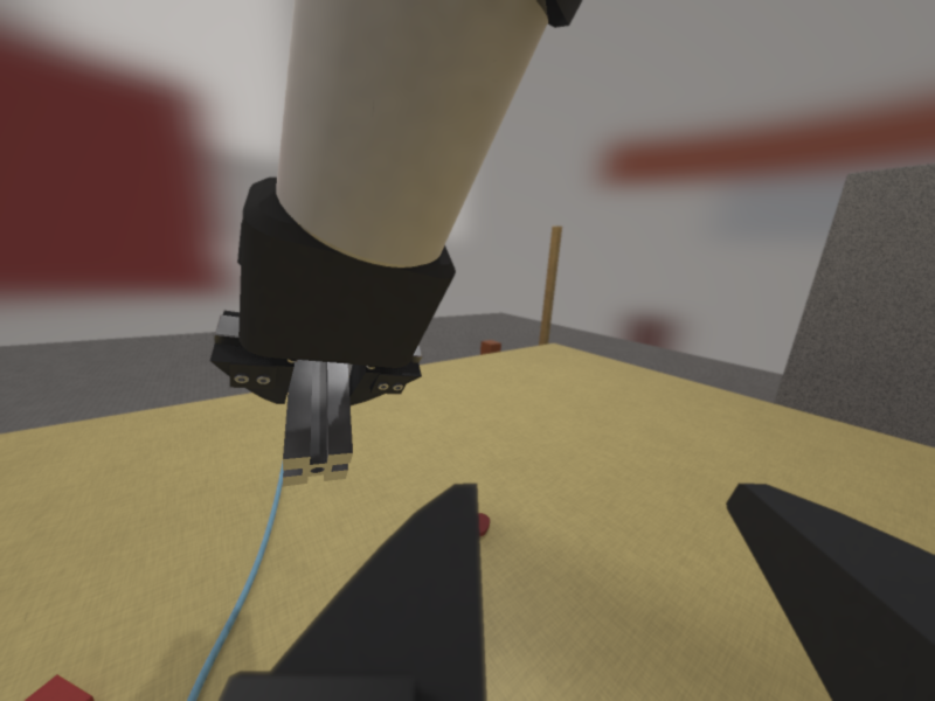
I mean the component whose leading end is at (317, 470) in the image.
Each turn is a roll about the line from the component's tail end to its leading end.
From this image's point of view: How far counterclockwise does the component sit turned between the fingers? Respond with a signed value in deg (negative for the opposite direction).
5
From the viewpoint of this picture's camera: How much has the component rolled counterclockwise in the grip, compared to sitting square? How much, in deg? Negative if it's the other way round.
5
